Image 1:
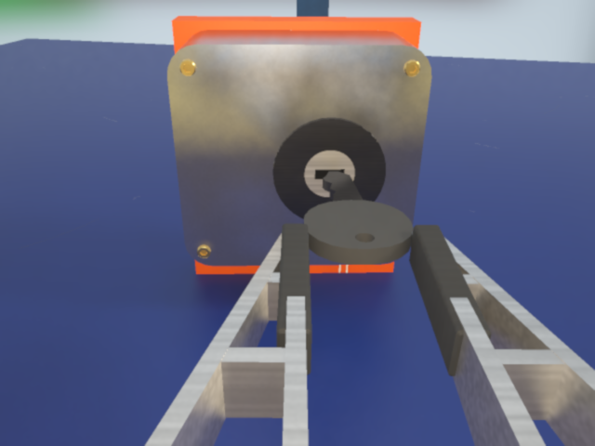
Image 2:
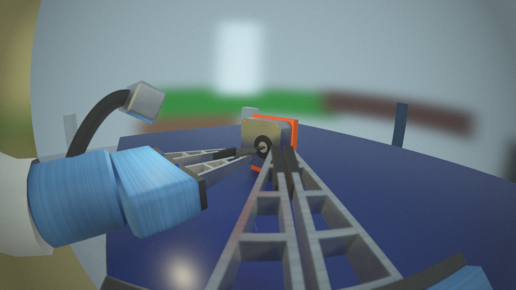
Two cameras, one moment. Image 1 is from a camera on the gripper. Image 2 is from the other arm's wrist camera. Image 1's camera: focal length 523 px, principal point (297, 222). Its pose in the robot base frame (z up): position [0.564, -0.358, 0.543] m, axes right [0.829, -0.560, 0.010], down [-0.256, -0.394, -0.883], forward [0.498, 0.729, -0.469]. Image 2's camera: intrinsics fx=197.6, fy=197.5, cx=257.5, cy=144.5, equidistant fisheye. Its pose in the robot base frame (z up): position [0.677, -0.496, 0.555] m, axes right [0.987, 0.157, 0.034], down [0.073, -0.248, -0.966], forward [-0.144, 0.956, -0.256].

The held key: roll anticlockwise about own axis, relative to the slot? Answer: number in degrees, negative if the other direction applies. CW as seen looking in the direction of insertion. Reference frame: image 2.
0
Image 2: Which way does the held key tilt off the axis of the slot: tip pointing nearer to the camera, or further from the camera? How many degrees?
further, 4°
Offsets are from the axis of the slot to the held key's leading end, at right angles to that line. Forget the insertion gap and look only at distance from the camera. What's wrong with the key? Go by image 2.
Too close to the camera.
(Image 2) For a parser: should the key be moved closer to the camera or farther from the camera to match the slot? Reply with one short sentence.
It should be moved farther from the camera.
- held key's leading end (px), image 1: (332, 176)
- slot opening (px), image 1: (329, 174)
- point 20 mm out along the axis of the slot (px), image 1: (336, 206)
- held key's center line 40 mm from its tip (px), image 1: (365, 248)
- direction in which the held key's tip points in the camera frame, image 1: [-0.11, -0.45, 0.89]
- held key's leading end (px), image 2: (262, 147)
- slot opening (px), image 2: (262, 147)
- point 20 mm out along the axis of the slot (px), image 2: (252, 150)
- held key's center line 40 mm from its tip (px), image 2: (241, 153)
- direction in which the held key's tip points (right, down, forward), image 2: [0.60, -0.17, 0.78]
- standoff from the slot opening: 2 mm
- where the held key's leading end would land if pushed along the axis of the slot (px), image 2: (263, 146)
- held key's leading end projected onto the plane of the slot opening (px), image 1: (332, 172)
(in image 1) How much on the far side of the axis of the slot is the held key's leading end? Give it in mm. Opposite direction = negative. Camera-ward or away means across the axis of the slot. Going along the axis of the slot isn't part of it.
0
